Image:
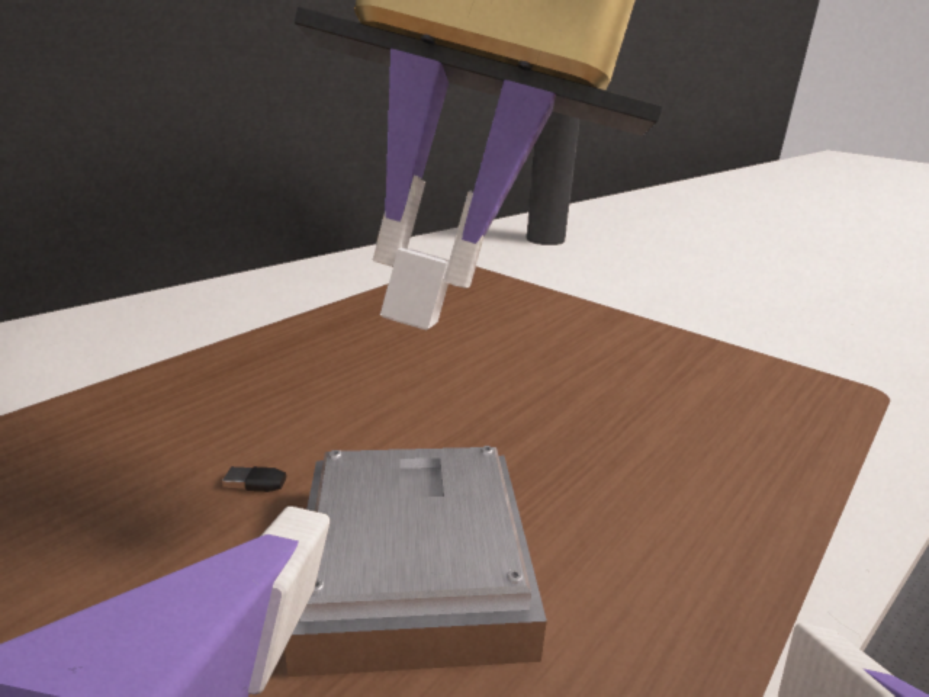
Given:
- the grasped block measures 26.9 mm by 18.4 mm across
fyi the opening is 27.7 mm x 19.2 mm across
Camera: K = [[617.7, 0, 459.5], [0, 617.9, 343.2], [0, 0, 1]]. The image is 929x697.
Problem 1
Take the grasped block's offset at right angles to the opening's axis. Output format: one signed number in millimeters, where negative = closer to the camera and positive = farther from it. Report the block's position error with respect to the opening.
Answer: -5
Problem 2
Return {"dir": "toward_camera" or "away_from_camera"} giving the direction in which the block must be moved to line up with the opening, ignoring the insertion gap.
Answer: {"dir": "away_from_camera"}
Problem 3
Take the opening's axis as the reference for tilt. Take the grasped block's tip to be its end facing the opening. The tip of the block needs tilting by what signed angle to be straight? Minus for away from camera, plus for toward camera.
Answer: -16°
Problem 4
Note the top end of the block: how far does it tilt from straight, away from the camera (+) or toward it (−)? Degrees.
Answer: 16°
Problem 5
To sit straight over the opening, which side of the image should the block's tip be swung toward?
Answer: Right
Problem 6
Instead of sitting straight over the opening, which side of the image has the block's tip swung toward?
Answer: Left
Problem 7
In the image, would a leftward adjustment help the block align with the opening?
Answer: No
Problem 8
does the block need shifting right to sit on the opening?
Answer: yes
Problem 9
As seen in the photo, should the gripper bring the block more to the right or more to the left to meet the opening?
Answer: It should bring it more to the right.
